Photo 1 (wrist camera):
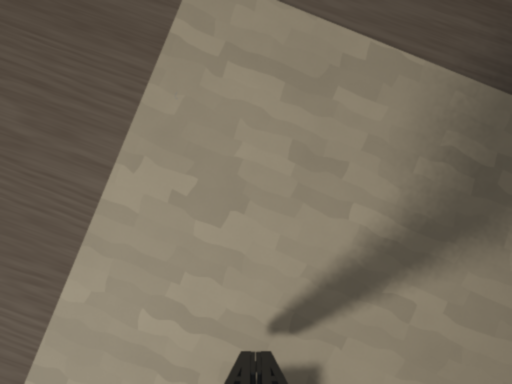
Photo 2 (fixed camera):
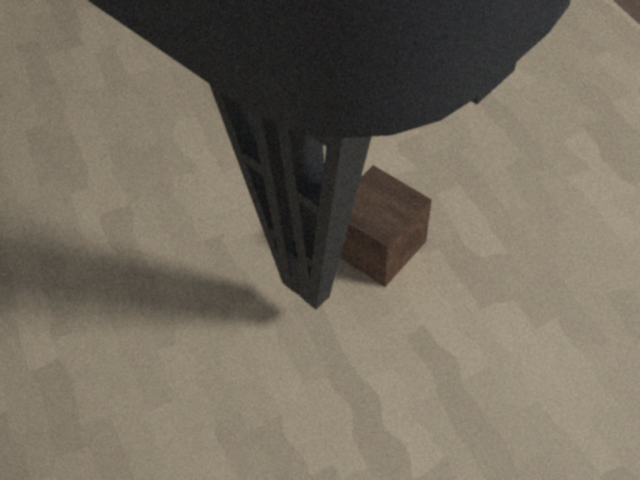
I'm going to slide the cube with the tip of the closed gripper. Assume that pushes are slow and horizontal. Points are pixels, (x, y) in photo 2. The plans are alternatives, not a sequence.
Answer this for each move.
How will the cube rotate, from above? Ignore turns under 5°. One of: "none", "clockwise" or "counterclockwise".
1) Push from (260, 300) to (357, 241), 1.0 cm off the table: none
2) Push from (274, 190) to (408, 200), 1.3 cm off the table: clockwise
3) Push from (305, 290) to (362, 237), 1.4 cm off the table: none
